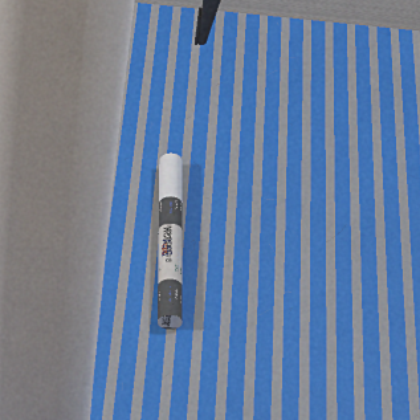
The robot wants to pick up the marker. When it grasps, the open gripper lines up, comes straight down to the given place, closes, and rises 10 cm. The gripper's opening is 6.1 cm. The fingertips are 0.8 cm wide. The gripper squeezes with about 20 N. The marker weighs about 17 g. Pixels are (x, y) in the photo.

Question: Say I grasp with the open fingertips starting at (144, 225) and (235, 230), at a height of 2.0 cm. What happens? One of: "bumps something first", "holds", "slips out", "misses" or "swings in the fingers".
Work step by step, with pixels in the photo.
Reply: Way in: clear.
Between the pads: nothing. They close 0.4 cm short of it.
Answer: misses
